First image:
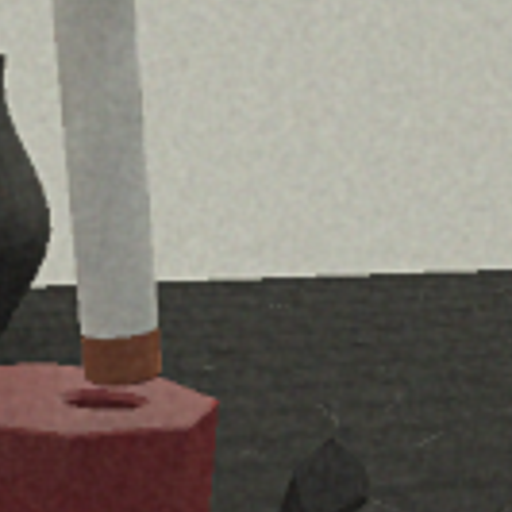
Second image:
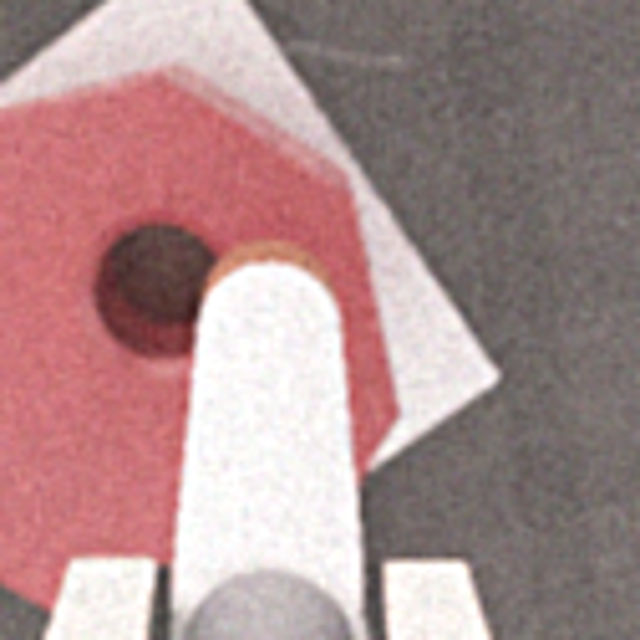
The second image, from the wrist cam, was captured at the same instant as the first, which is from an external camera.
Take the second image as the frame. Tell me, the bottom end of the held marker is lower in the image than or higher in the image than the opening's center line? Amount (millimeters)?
0.2 mm higher
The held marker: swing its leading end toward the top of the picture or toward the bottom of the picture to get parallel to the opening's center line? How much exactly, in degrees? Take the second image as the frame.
9 deg down
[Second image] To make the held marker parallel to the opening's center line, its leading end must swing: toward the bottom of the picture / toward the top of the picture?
Down
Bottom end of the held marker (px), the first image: (123, 378)
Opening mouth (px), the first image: (102, 399)
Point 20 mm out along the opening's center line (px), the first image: (108, 300)
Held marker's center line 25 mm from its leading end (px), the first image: (113, 249)
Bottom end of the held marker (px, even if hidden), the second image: (270, 303)
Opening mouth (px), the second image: (159, 295)
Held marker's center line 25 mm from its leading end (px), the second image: (269, 383)
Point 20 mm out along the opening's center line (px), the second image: (147, 326)
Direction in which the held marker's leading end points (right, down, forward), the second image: [-0.01, -0.51, 0.86]
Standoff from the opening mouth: 7.1 mm
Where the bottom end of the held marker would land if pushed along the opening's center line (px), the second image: (270, 293)
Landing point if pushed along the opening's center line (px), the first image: (121, 414)
